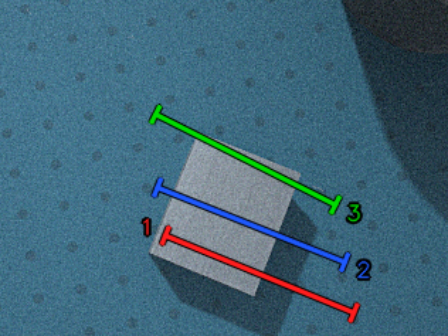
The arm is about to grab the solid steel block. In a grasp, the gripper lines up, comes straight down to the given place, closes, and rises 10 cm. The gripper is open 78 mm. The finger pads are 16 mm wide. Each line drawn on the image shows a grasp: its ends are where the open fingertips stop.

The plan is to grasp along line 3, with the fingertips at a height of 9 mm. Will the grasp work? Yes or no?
Yes
